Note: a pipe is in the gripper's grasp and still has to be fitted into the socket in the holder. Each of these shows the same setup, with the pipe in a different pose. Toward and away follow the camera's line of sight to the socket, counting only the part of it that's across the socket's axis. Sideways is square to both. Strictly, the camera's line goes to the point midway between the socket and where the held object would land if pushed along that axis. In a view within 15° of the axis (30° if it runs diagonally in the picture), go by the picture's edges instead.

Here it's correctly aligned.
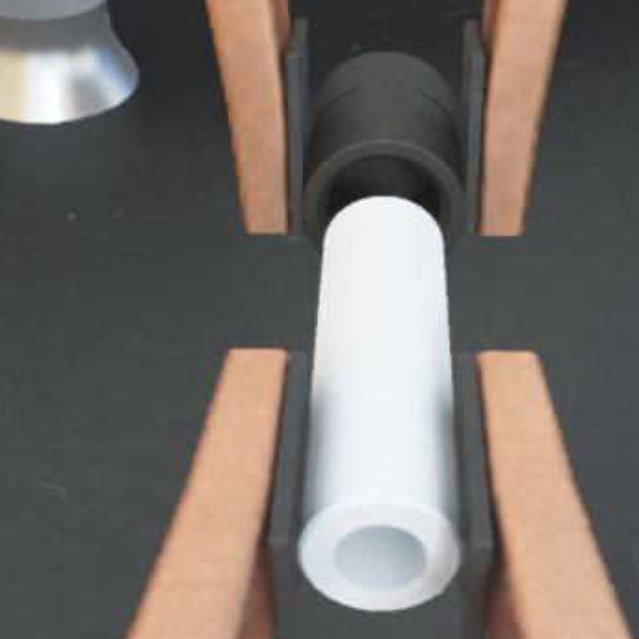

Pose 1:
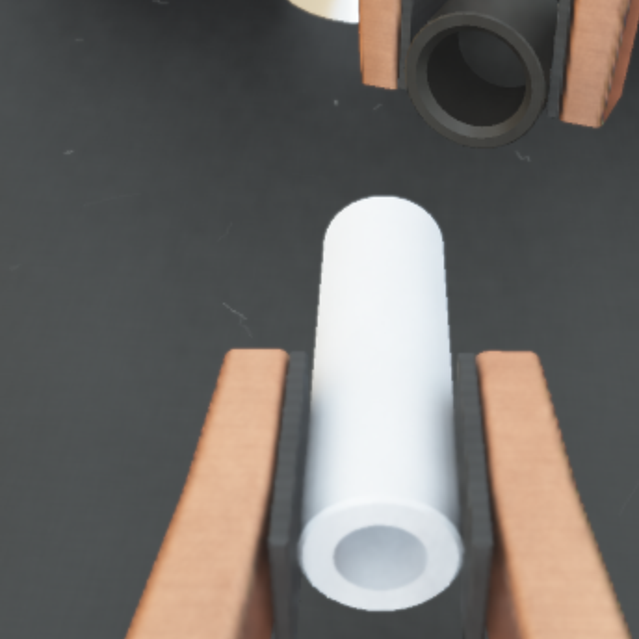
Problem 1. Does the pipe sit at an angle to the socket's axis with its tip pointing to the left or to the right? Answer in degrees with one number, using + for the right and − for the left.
-18
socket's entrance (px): [472, 83]

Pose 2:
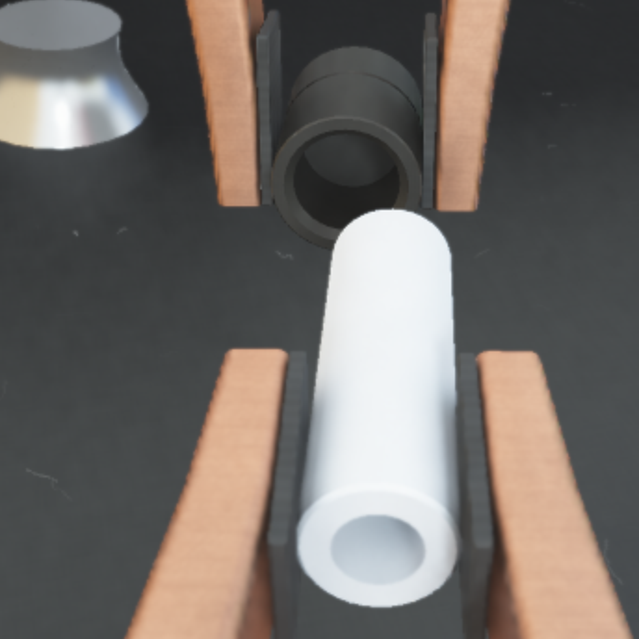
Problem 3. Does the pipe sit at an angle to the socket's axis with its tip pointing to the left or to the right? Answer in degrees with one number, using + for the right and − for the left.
0
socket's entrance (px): [346, 187]

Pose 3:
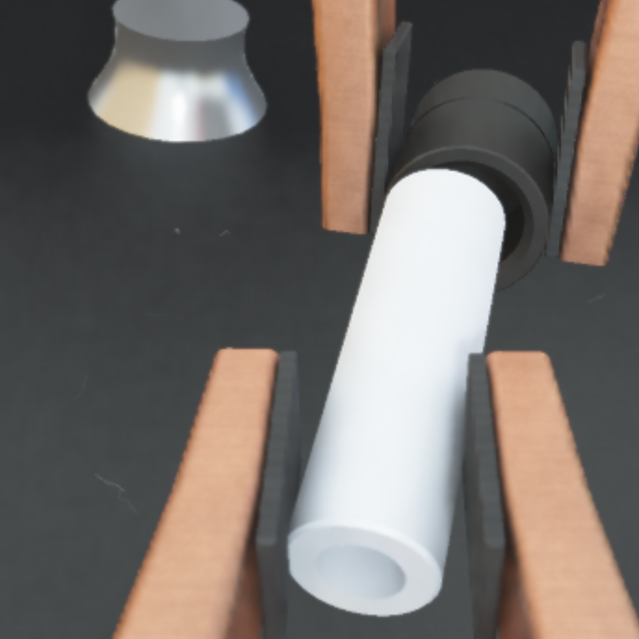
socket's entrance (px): [463, 224]

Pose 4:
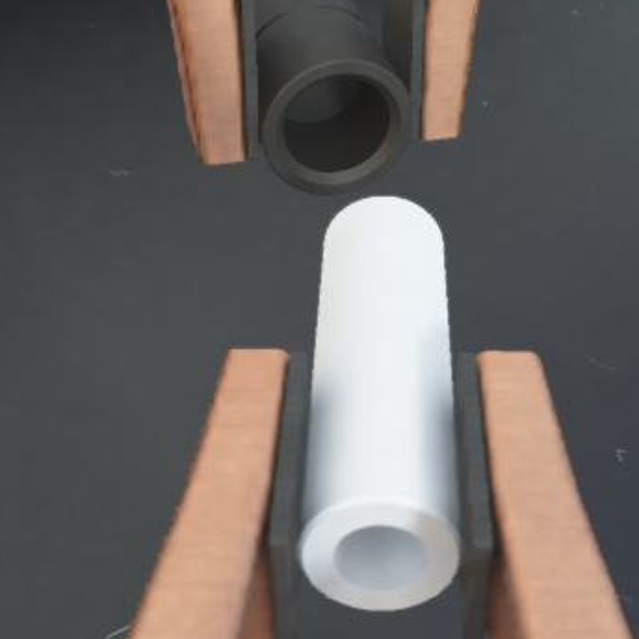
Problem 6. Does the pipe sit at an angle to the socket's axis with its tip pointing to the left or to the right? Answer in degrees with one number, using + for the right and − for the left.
+14
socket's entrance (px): [339, 130]

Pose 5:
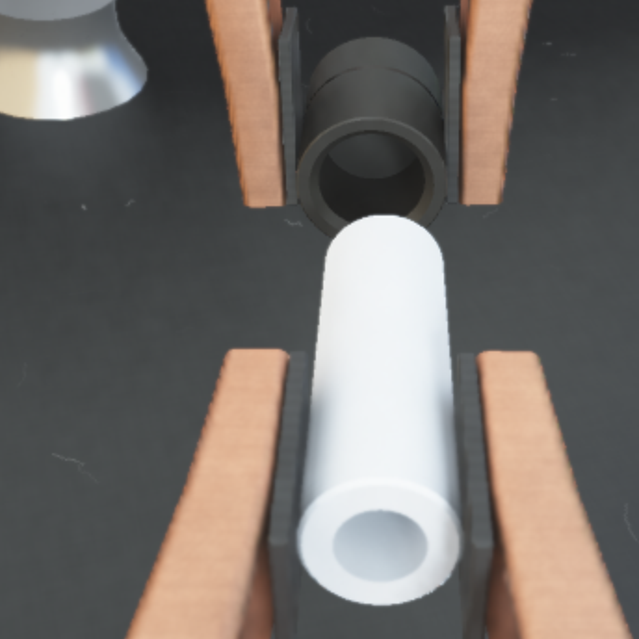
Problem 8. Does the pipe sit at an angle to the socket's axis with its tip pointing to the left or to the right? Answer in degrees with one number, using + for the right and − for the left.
0
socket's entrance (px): [371, 185]

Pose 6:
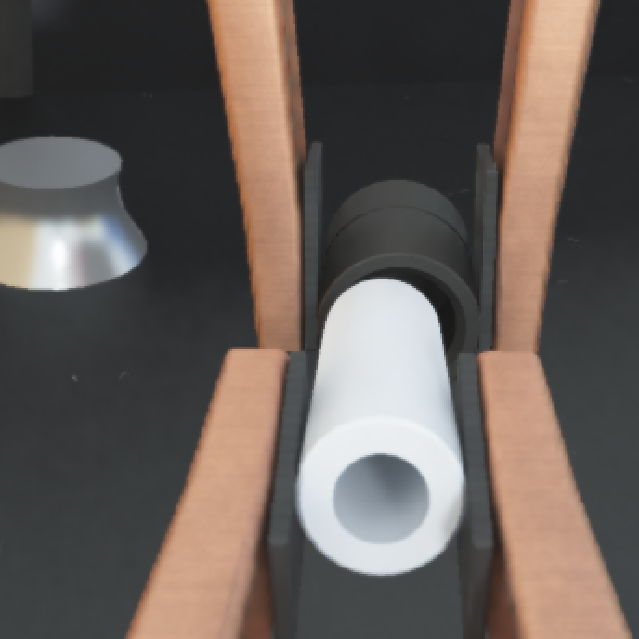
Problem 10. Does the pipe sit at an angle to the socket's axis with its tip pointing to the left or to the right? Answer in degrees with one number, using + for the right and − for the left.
0
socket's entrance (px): [398, 329]

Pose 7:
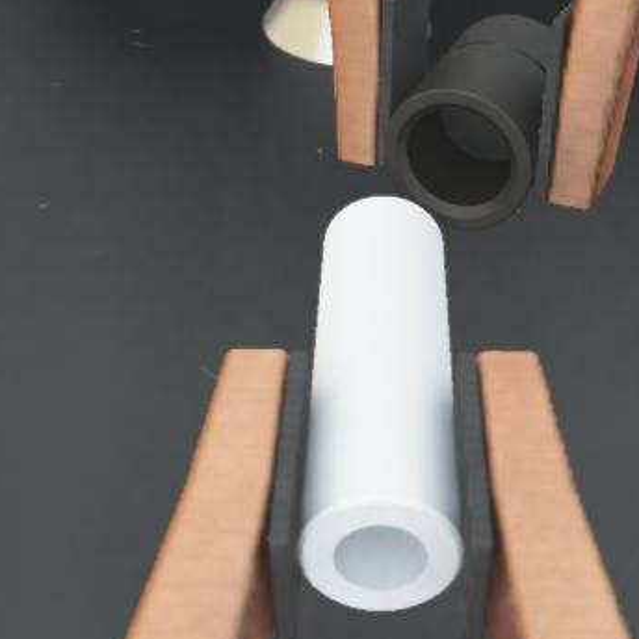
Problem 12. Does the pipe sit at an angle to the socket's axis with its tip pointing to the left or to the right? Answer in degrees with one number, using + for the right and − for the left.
-19
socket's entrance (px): [455, 162]
